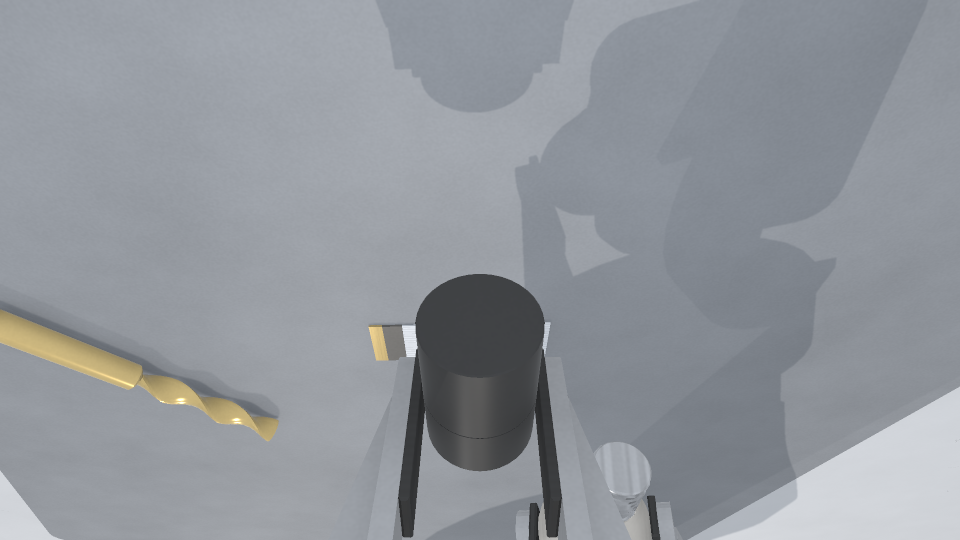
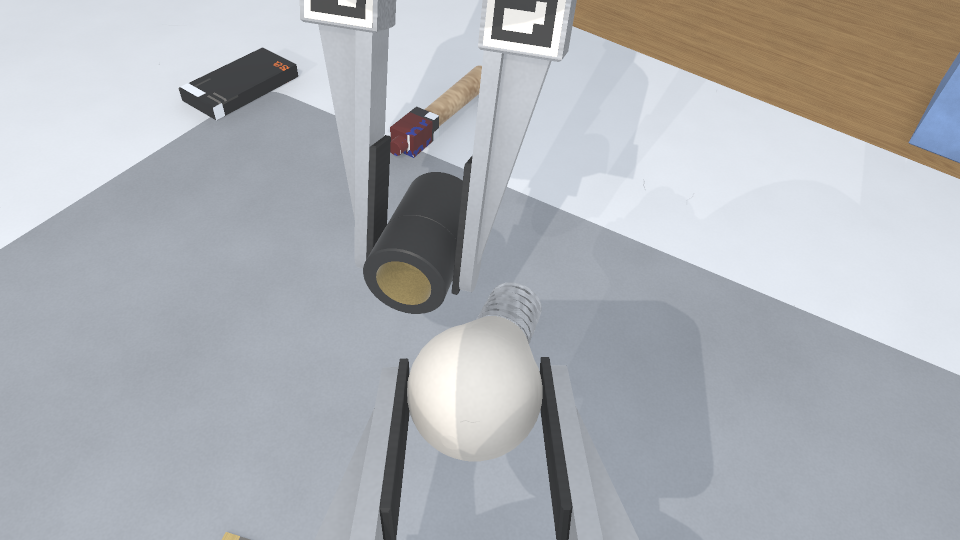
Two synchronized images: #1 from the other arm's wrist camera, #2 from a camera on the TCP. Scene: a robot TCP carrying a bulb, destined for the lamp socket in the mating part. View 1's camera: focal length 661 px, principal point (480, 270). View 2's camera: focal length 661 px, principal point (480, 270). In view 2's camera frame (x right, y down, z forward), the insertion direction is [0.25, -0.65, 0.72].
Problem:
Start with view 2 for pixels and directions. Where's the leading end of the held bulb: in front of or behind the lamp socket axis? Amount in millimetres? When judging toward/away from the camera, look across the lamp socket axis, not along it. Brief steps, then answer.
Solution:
View 2: leading end at (516, 303), lamp socket at (403, 283)
View 1: leading end at (622, 466), lamp socket at (479, 422)
Let g be the gap along the axis, d the offset away from view 2's camera, and s the offset to the right in view 2
s ≈ 25.0 mm
In view 2 it looks -7.0 mm out along the axis: 0.74 g + 0.67 d - 0.07 s = -7.0
In view 1 it looks 8.4 mm out along the axis: 0.48 g - 0.85 d - 0.22 s = 8.4
Solving: g = 5.1 mm, d = -13.5 mm
Answer: In front, 13.5 mm
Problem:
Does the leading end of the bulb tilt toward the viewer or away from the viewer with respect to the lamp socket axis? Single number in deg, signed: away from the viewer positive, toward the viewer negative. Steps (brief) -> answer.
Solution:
If it were straight, the bulb would be seen about 46° from end-on
It's seen about 42° from end-on
Its rear end leans 46 - 42 = 4° toward the viewer, so its leading end points away from the viewer
Answer: 4
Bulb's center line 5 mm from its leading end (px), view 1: (616, 479)
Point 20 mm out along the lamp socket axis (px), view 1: (479, 467)
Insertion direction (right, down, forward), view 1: [0.00, -0.66, -0.75]
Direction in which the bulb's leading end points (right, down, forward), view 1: [0.08, -0.72, -0.69]
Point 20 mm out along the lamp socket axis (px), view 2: (371, 346)
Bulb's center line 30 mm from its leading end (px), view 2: (468, 403)
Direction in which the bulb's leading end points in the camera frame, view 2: [0.33, -0.57, 0.76]
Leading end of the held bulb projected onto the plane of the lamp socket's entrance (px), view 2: (521, 287)
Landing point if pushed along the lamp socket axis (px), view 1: (626, 454)
